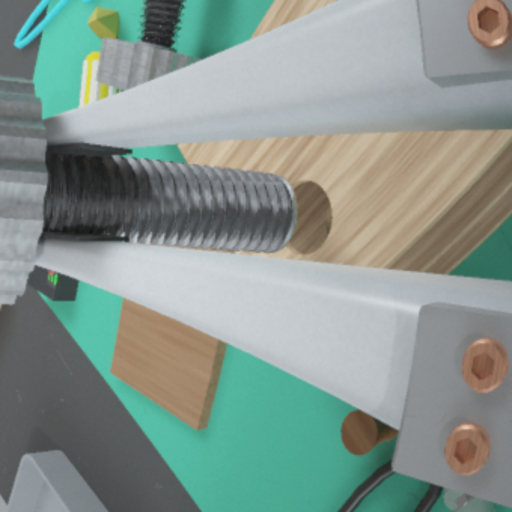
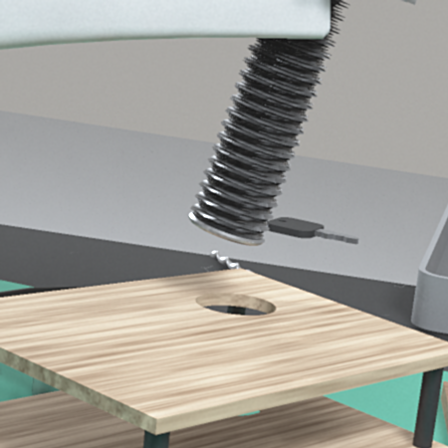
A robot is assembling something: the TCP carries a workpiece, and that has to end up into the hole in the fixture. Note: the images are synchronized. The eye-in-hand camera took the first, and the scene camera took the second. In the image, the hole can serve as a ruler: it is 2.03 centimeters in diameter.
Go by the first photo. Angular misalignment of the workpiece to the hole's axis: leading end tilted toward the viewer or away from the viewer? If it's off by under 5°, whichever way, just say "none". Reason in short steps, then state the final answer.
If it were straight, the workpiece would be seen about 39° from end-on
It's seen about 53° from end-on
Its tail end leans 53 - 39 = 14° away from the viewer, so its leading end points toward the viewer
Answer: toward
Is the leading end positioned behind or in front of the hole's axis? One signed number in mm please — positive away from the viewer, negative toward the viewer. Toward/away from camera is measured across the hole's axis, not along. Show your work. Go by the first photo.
The first photo: leading end at (275, 214), hole at (303, 217)
The second photo: leading end at (225, 231), hole at (236, 304)
Let g be the gap along the axis, d the offset away from the first photo's camera, and s the offset downward in the first photo
s ≈ -0.2 mm
In the first photo it looks 7.4 mm out along the axis: 0.6 g + 0.8 d = 7.4
In the second photo it looks 17.6 mm out along the axis: 0.96 g + 0.01 d + 0.26 s = 17.6
Solving: g = 18.4 mm, d = -4.6 mm
Answer: -4.6
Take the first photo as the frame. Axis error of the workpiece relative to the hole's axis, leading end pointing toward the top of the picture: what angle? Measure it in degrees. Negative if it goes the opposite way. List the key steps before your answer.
Leading end at (275, 214)
50 mm back along its center line: (94, 197)
If it were straight, that would be at (120, 201)
The difference has a component of 2.2 px toward the top of the picture
At about 4.77 px/mm, that's 2.2 / 4.77 = 0.5 mm
Its tail end leans asin(0.5 / 50) = 1° that way, so its leading end points toward the bottom of the picture
Answer: -1
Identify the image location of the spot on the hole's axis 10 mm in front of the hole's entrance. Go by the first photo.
(281, 215)
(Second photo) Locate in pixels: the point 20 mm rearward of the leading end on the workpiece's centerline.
(252, 155)
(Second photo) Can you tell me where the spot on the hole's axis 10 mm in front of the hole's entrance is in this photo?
(240, 265)
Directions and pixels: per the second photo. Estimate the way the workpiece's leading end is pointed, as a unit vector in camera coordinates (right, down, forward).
[-0.37, 0.90, 0.23]
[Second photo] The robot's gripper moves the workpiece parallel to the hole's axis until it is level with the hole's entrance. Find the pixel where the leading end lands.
(218, 302)
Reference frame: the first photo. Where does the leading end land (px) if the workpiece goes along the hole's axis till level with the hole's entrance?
(316, 217)
